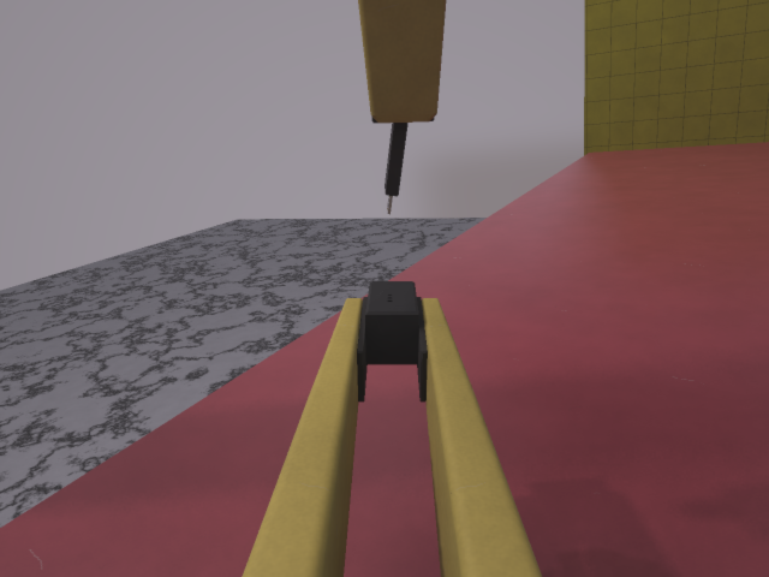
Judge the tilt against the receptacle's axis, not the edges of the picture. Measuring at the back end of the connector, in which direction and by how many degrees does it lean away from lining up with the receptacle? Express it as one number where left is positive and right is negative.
-7.1°
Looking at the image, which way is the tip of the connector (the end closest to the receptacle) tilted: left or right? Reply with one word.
left
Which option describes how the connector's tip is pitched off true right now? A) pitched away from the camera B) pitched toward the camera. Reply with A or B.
A
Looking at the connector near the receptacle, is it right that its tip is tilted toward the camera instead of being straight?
No
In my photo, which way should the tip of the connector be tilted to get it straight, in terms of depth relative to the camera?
Toward the camera
